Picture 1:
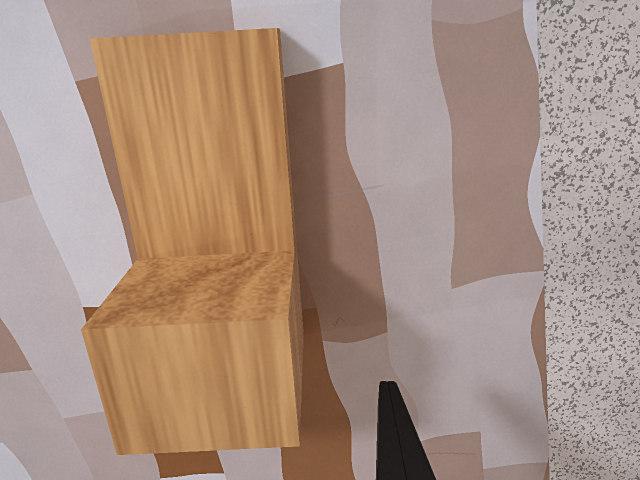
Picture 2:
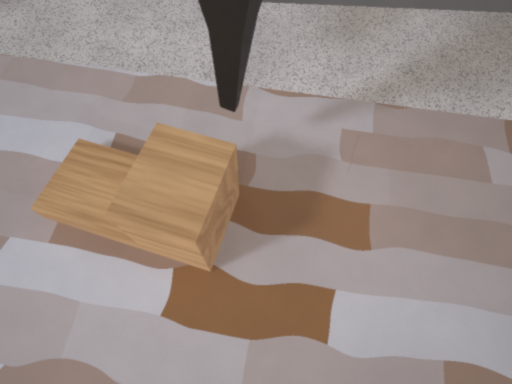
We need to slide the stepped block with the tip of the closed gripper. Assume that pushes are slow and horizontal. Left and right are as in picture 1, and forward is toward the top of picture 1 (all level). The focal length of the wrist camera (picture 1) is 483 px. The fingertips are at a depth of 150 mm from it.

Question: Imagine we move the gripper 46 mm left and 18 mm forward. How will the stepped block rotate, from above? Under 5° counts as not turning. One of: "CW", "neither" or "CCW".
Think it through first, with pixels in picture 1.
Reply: The push goes from (386, 390) to (235, 341).
In picture 1, it goes mostly left.
The center of mass is at (213, 281). Projected to the push's height, it's at (193, 329).
The push's line passes through the center of mass.
Pushing left, through the center of mass, slides it with almost no turn.
Answer: neither
